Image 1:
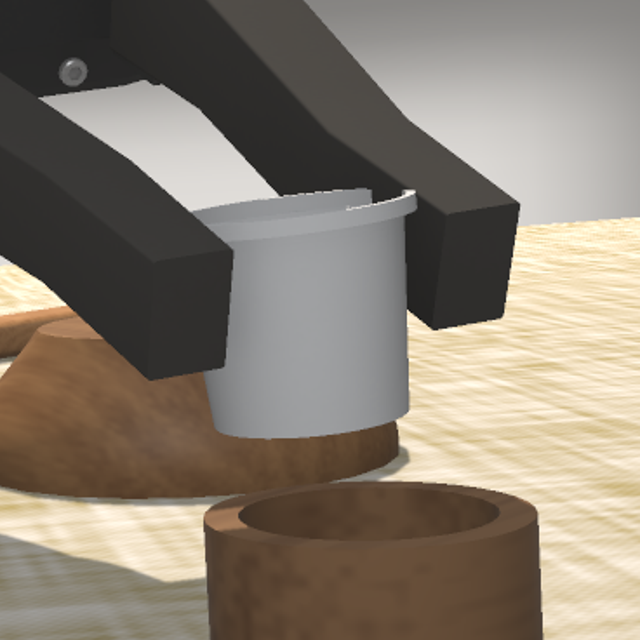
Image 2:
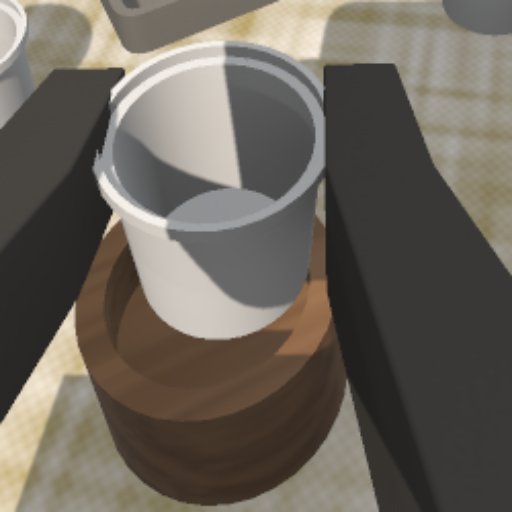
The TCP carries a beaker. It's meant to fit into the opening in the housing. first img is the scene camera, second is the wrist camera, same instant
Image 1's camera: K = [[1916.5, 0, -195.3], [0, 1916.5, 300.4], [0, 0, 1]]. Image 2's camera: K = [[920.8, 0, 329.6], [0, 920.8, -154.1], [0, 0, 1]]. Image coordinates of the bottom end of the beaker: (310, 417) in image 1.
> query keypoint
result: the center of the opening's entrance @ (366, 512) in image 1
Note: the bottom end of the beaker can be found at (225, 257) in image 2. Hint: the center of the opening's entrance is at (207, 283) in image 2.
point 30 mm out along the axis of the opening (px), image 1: (354, 268)
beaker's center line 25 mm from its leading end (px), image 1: (287, 216)
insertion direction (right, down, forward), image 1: [0.07, 0.99, 0.09]
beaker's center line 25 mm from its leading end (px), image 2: (214, 132)
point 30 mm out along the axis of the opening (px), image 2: (176, 146)
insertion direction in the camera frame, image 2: [0.07, 0.85, 0.52]
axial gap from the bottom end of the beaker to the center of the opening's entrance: 12 mm
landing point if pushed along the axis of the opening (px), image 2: (236, 307)
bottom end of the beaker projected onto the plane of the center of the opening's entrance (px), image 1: (315, 511)
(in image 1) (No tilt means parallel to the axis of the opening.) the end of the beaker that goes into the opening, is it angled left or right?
right
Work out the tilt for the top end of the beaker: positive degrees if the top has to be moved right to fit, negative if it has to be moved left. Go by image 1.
+4°
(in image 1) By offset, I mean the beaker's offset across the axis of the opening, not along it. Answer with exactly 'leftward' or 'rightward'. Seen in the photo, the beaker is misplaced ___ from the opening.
leftward
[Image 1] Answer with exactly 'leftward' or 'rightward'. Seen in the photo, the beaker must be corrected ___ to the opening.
rightward
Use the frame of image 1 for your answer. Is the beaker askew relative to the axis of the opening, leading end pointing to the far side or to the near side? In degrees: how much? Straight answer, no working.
far side, 2°
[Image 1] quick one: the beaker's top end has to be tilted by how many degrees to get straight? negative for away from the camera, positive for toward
-2°
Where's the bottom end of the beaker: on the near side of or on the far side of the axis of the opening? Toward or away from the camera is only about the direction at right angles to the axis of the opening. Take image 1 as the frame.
far side
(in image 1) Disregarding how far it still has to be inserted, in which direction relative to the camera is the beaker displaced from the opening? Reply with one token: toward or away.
away
